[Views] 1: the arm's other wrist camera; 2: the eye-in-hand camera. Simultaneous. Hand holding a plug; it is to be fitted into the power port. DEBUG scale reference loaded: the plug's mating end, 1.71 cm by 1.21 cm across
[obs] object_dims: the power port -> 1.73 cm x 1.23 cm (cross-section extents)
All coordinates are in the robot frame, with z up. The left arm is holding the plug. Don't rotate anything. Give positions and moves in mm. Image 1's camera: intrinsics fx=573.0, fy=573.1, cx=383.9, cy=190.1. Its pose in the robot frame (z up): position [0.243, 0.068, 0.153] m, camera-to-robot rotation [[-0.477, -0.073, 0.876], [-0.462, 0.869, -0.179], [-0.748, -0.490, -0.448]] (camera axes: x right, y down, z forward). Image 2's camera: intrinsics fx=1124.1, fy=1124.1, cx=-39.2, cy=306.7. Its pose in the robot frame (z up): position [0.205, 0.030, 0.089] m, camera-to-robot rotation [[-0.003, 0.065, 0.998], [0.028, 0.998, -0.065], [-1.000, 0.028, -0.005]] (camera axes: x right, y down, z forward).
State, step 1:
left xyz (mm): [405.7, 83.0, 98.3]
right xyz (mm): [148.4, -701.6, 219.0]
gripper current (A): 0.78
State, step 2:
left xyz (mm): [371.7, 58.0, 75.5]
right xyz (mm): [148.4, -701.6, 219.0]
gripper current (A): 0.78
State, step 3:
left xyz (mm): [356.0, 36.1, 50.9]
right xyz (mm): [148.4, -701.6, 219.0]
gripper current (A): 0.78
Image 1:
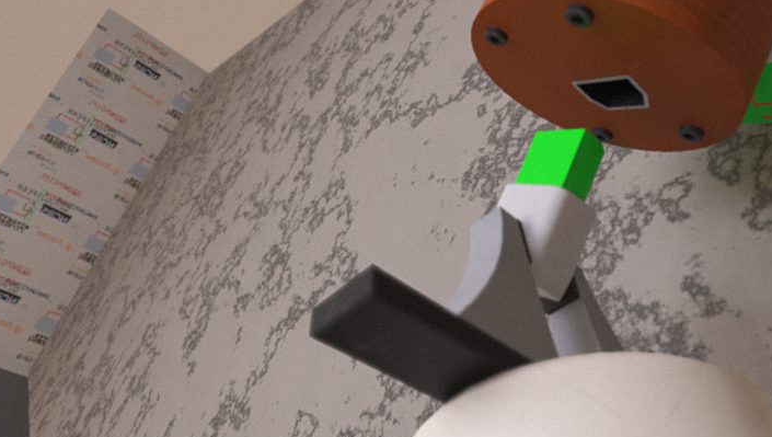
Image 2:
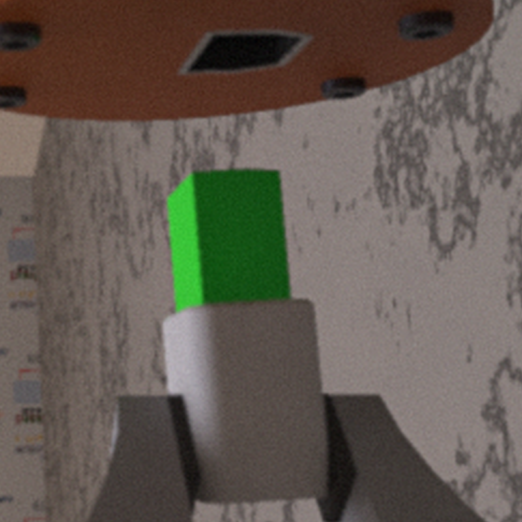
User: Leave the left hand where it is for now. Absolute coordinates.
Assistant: [356.0, 36.1, 50.9]

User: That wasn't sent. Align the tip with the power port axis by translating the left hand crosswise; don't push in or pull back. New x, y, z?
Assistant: [353.1, 36.1, 47.9]

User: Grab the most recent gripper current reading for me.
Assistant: 0.78 A
